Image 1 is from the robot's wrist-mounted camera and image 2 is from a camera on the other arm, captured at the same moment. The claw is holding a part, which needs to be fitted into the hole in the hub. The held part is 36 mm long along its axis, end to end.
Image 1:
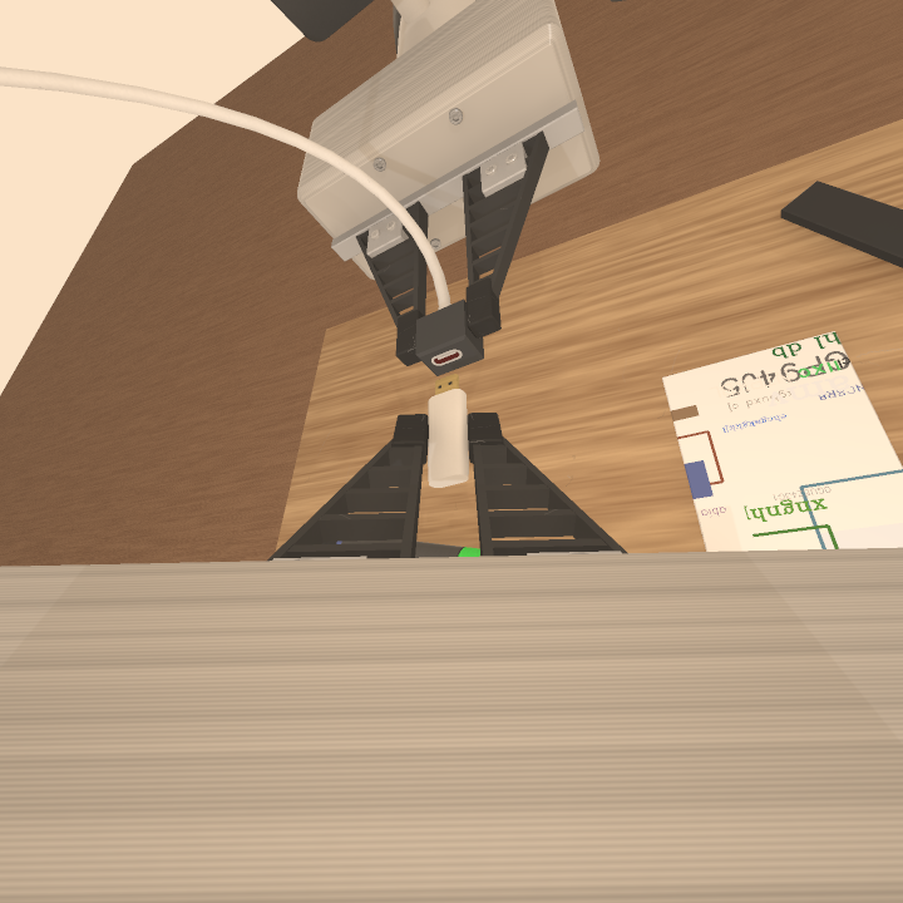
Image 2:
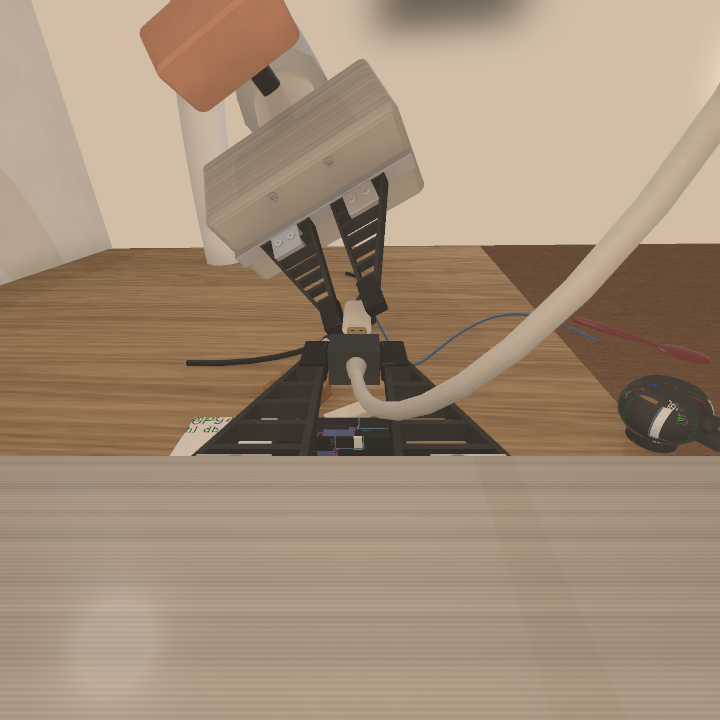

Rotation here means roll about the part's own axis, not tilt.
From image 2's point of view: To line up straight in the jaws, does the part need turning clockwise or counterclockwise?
Counterclockwise

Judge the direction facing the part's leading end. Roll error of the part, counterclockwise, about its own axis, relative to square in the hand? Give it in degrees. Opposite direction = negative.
-28.7

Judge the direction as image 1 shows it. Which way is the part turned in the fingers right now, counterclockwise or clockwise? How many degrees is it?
Counterclockwise, 28.7°

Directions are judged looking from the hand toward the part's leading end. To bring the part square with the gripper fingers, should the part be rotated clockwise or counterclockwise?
Clockwise

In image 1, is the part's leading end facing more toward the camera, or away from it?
Away
